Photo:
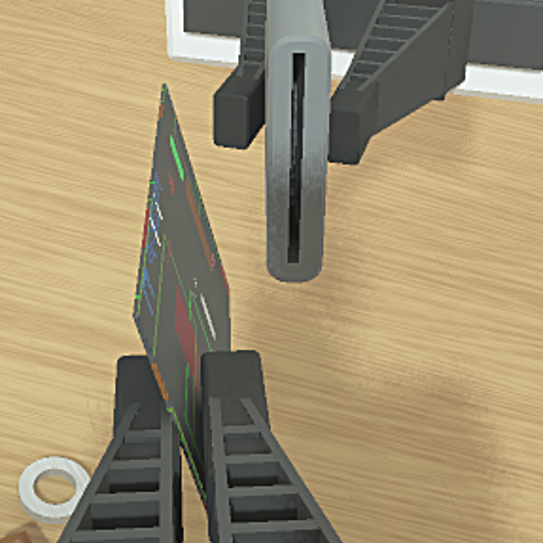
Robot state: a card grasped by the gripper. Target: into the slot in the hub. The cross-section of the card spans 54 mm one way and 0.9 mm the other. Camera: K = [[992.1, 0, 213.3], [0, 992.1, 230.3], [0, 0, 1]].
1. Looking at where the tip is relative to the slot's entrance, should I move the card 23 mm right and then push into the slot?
No. Twist the card 14° clockwise, as seen from its rear end. Then make that move, and guide it straight in.

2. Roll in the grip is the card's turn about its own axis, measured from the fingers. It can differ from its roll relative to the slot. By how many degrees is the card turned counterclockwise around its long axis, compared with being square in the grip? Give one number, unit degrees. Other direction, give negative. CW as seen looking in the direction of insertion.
14

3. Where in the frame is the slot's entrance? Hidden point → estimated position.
(296, 164)

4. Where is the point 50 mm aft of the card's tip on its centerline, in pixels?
(193, 320)

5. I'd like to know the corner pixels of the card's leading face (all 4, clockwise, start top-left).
(164, 89), (168, 88), (228, 282), (224, 283)

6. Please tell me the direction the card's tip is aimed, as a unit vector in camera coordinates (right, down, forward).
[0.00, -0.50, 0.86]

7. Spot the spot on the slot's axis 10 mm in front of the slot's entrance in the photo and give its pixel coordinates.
(297, 184)

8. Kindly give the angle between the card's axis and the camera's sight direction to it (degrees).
28°

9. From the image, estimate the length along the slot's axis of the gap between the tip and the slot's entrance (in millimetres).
14 mm

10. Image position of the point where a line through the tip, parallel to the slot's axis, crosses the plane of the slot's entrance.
(200, 163)

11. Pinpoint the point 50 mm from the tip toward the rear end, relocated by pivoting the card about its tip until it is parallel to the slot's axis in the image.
(184, 326)
